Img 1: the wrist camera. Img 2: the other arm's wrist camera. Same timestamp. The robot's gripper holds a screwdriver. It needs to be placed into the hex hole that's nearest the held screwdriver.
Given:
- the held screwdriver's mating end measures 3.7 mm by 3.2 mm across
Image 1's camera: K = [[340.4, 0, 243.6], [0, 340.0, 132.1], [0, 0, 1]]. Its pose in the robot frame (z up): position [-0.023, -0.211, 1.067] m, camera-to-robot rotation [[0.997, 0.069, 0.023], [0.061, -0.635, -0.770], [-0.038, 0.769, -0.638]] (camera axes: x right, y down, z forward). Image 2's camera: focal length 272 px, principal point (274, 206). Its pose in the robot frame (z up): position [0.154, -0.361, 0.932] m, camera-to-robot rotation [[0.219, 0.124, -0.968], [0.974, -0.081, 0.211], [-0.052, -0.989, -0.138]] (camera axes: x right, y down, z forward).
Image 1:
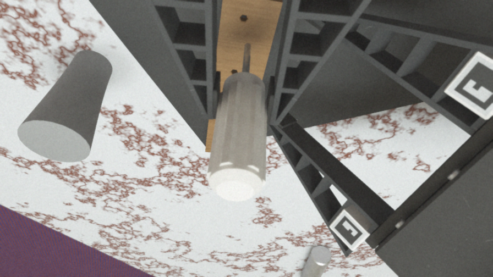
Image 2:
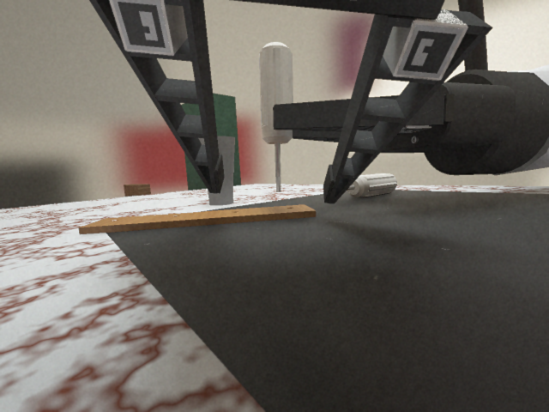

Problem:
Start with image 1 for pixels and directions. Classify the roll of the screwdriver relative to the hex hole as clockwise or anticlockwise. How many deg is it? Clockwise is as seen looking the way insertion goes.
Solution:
Can't tell exactly from this view: somewhere between 21° clockwise and 17° anticlockwise. I'd look again from closer, or from another side.

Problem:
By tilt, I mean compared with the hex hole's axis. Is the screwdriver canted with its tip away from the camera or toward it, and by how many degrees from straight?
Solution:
Tip away from the camera, 2°

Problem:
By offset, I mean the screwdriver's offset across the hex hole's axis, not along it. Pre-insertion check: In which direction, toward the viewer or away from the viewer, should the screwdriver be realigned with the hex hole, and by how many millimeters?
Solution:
Toward the viewer, 8.5 mm

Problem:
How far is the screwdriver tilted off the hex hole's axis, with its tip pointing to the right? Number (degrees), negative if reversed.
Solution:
+1
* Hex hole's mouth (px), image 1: (243, 18)
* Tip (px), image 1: (247, 45)
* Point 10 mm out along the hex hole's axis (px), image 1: (243, 29)
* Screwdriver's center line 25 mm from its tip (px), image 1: (245, 75)
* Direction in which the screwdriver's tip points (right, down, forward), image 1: [0.06, -0.75, 0.66]
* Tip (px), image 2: (278, 192)
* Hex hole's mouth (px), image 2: (290, 207)
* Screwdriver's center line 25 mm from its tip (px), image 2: (277, 153)
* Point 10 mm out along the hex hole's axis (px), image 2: (289, 193)
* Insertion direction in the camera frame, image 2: [0.05, 0.99, 0.14]
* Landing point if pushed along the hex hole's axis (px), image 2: (279, 209)
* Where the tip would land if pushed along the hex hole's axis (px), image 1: (248, 32)

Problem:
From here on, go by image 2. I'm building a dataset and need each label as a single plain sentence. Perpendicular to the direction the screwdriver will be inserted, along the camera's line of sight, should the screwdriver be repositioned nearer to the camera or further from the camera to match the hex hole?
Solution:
It should be repositioned further from the camera.

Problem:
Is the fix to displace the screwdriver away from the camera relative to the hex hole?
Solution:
Yes
